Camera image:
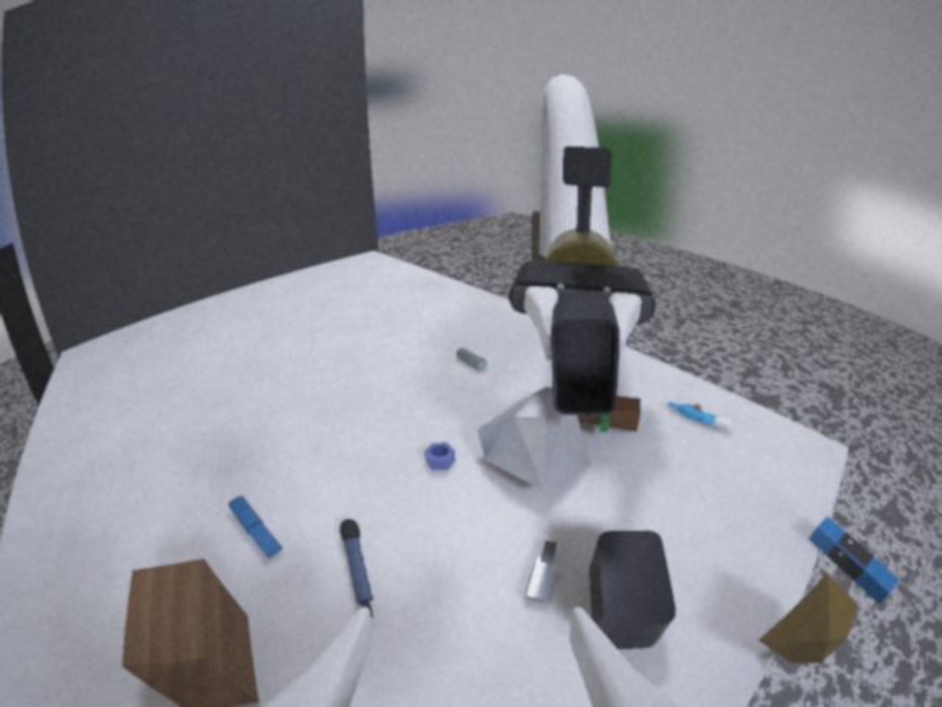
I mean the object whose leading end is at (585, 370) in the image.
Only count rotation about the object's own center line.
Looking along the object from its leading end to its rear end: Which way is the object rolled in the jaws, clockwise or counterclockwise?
counterclockwise
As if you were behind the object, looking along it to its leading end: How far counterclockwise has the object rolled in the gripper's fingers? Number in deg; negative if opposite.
-5
